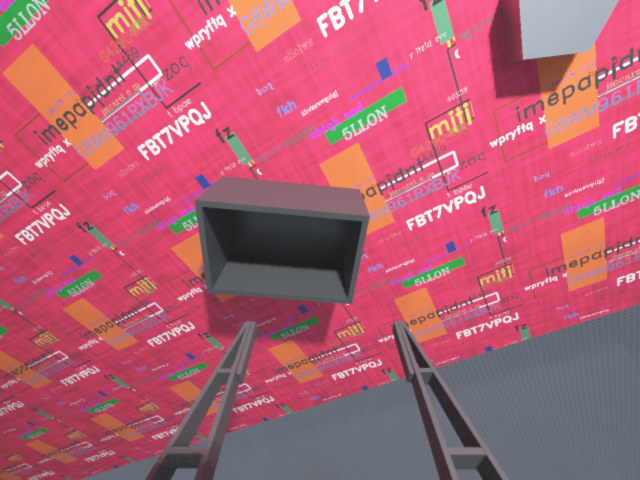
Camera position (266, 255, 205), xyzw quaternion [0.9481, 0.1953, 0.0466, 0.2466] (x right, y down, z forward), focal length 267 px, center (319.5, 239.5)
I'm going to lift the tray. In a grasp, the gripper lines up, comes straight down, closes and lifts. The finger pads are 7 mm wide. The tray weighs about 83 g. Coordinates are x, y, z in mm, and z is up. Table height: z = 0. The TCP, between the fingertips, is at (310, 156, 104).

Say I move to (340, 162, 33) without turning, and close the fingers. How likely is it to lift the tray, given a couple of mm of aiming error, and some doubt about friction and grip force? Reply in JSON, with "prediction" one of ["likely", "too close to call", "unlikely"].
{"prediction": "likely"}
